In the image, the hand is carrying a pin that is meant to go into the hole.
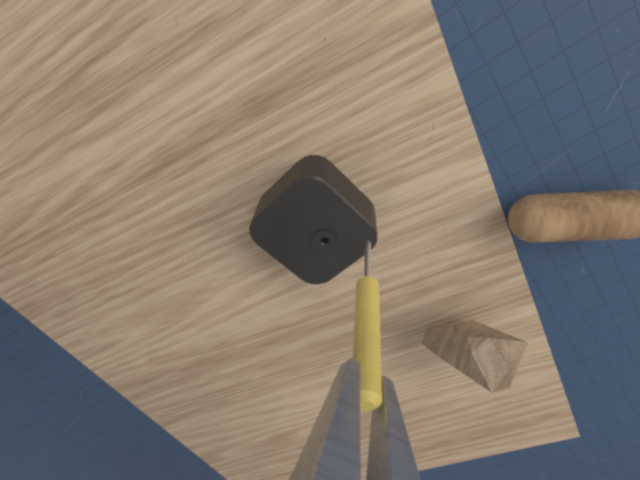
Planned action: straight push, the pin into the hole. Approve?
Not yet. Tilt the pin's back end 2° right, pivoting on its tip. Shift the pin 19.9 mm left and 2.7 mm farther from the camera. Then guide it straight in.
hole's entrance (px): (324,241)
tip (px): (368,239)
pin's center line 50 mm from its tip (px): (367,314)
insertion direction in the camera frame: [0.05, -0.57, 0.82]
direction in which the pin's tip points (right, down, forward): [0.09, -0.54, 0.84]
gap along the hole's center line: 2.3 mm
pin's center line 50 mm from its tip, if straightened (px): (373,317)
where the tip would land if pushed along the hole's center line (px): (367,236)
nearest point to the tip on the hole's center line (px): (324,243)
